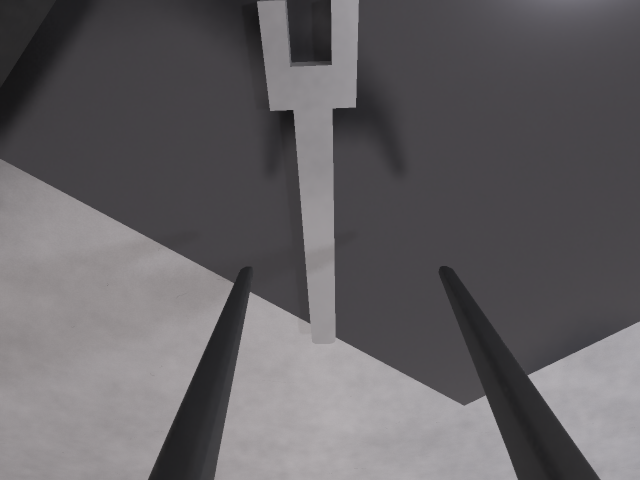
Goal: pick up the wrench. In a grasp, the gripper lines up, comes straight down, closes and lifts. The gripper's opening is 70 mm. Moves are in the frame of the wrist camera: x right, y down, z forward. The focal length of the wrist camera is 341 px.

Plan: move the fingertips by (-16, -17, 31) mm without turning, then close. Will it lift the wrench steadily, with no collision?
Yes.

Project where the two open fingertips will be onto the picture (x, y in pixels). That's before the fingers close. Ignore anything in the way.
(231, 226) and (381, 226)

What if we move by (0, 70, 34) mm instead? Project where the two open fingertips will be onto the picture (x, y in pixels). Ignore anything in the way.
(267, 410) and (413, 409)

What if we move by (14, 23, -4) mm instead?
(290, 334) and (481, 333)
